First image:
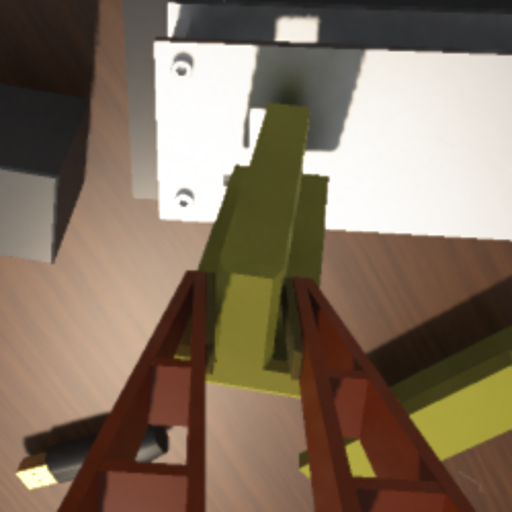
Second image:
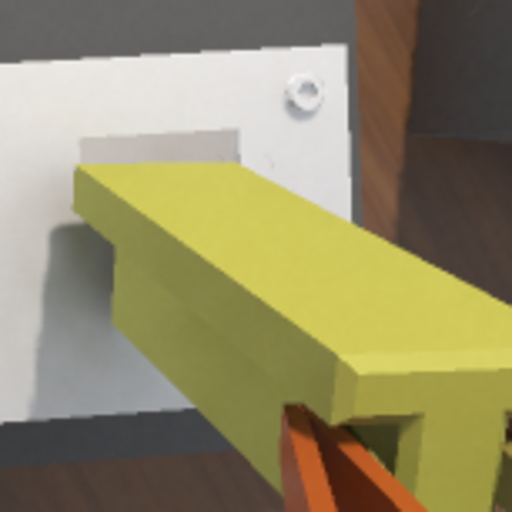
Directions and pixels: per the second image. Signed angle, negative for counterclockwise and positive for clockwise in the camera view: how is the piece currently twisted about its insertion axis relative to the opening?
3°
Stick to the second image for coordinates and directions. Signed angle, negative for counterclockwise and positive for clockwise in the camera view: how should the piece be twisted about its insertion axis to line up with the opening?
-3°
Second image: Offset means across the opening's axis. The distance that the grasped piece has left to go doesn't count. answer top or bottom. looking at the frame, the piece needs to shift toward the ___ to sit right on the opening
top
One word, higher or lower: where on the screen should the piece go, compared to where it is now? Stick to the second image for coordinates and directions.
higher
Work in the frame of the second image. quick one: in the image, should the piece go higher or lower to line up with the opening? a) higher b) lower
a
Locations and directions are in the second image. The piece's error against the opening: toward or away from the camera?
Toward
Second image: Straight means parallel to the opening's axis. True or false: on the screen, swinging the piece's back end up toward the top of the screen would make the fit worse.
False
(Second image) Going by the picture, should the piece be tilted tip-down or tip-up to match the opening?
tip-down
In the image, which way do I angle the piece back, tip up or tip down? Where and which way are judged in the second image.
Tip down
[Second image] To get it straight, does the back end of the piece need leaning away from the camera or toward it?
Toward the camera
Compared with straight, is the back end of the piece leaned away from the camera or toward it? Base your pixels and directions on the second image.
Away from the camera
